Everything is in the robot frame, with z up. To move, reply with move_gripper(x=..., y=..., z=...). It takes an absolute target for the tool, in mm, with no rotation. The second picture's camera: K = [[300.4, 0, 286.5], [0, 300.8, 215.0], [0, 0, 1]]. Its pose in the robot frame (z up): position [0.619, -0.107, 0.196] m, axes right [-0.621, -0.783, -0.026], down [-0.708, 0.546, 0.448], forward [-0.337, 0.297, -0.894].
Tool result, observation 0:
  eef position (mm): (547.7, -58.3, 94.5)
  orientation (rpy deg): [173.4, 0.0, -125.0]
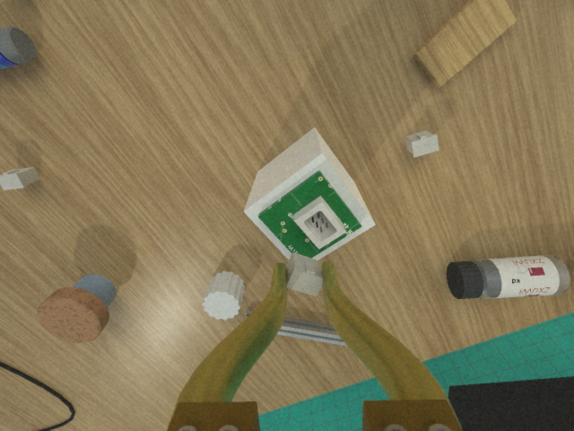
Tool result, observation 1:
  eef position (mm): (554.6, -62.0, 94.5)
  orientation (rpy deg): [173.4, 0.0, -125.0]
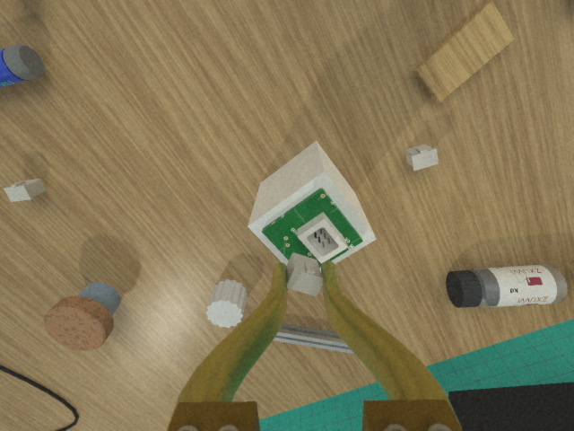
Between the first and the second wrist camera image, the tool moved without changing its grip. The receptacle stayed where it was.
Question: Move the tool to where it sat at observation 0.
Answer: move_gripper(x=547.7, y=-58.3, z=94.5)

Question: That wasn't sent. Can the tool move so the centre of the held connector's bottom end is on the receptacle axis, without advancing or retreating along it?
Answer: move_gripper(x=556.0, y=-74.8, z=94.5)
